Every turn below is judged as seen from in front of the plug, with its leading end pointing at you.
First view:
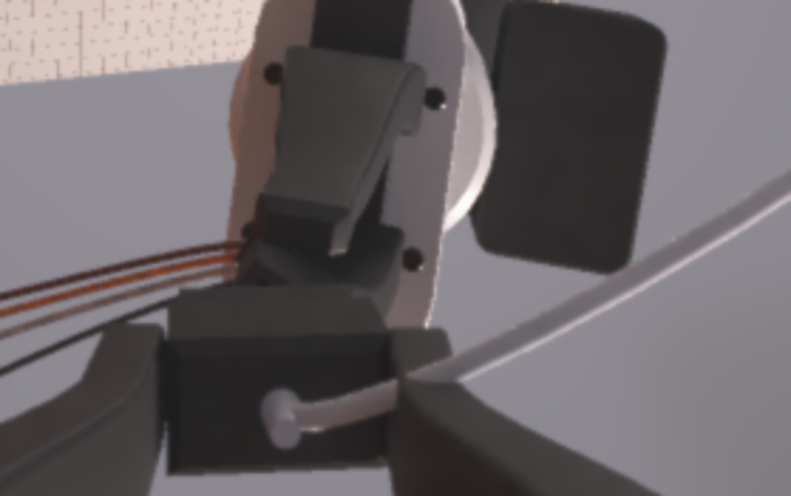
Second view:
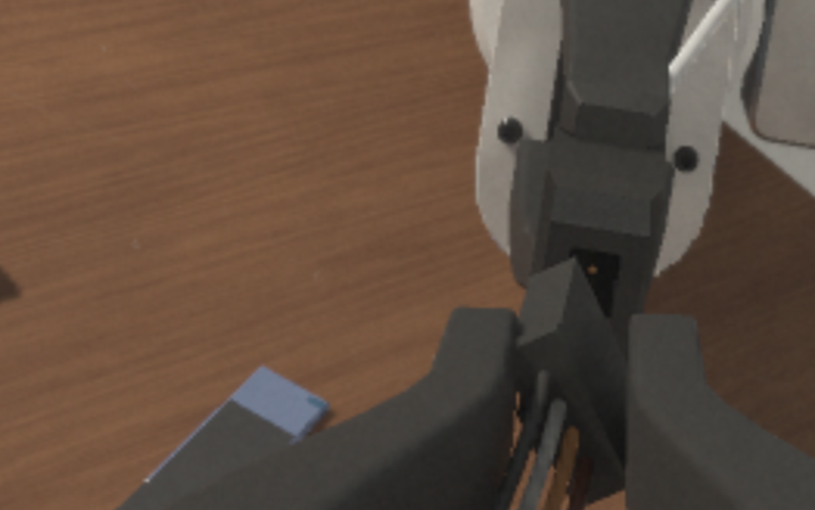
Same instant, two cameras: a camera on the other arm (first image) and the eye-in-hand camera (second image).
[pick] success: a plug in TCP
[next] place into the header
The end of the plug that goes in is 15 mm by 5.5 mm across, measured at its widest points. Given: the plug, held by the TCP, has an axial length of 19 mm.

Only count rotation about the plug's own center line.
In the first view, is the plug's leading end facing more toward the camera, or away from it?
Toward
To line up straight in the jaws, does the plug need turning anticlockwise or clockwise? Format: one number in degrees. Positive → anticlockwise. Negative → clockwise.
27
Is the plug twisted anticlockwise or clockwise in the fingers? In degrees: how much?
Clockwise, 27°
